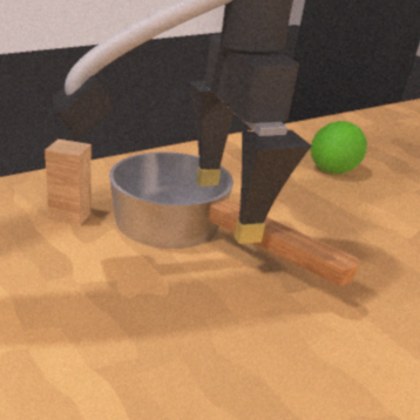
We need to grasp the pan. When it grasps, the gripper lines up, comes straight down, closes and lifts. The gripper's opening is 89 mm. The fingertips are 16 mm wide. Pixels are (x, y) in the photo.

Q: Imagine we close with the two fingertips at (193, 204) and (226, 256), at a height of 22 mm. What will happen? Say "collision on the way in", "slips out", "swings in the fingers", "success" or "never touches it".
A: swings in the fingers
